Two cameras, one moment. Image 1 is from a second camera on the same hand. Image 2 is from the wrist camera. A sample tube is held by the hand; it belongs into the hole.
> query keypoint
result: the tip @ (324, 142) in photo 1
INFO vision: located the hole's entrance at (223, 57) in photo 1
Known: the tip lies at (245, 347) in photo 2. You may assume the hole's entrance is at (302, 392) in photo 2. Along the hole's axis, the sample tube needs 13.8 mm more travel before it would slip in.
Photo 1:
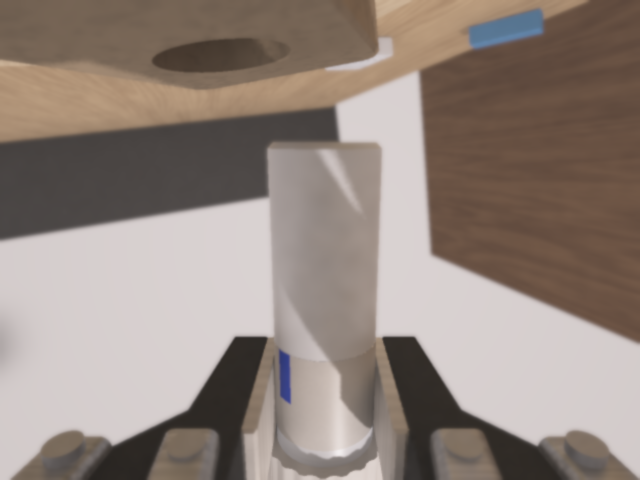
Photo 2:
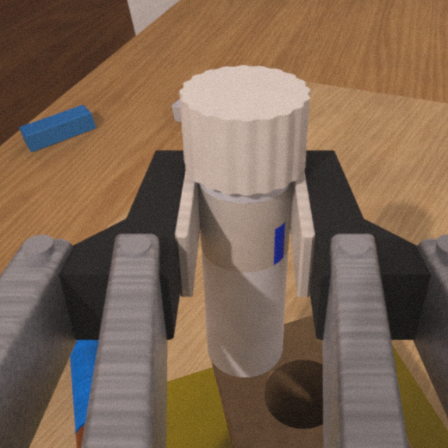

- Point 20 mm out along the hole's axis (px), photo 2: (296, 341)
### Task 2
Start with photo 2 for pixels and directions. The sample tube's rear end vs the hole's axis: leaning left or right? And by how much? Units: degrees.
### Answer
Right, 7 deg
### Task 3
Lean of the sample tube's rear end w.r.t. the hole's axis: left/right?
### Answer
Right
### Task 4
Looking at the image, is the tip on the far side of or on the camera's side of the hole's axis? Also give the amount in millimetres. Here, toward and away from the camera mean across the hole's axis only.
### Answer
Far side, 5.6 mm
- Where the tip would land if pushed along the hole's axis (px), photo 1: (313, 52)
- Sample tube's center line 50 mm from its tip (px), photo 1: (324, 404)
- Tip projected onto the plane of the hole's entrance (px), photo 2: (251, 381)
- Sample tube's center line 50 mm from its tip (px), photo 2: (245, 184)
